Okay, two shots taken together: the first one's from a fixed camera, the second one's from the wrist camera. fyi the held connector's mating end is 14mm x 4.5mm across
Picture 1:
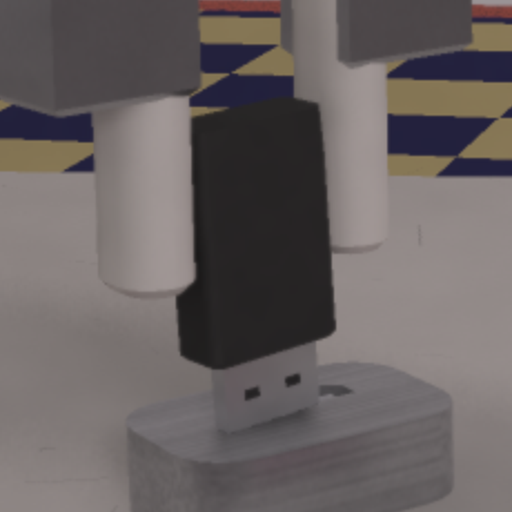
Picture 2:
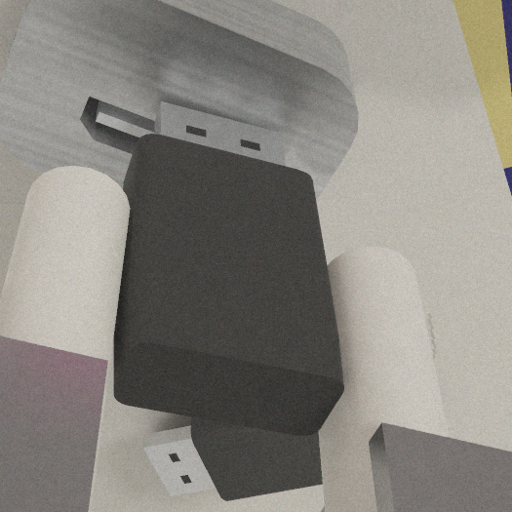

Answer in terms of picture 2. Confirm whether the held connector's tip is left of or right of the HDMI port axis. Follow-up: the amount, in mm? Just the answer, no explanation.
Right, 8 mm
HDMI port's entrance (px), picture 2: [143, 137]
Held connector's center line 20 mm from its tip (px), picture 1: [252, 259]
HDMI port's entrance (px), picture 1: [295, 398]
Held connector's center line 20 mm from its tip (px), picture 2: [222, 249]
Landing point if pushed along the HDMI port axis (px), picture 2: [215, 130]

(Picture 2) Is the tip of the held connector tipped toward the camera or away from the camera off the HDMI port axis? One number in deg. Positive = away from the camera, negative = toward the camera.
-1

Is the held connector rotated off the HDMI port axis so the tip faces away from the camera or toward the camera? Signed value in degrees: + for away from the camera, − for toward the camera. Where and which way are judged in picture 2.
-1
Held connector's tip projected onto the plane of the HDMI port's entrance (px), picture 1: [264, 418]
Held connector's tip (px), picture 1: [264, 415]

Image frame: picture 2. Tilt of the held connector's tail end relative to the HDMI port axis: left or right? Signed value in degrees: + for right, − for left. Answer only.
+2

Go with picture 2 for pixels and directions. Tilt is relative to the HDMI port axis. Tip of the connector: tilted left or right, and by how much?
Left by 2°

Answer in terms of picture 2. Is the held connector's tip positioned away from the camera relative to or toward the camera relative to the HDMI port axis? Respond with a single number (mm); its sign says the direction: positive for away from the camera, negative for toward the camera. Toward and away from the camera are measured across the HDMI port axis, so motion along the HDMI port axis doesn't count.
-2

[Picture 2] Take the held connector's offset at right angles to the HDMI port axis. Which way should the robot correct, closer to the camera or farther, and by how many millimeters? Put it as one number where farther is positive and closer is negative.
+2 mm
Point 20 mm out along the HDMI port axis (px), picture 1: [290, 244]
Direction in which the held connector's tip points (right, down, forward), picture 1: [0.06, 0.98, 0.18]
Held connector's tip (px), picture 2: [215, 132]

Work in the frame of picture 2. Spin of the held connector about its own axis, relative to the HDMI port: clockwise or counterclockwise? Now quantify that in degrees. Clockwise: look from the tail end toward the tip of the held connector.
Counterclockwise, 6°

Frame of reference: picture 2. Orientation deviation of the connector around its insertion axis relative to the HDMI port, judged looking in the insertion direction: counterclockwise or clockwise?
counterclockwise

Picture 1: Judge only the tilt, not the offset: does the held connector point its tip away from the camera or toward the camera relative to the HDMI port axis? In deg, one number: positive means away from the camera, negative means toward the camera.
+1
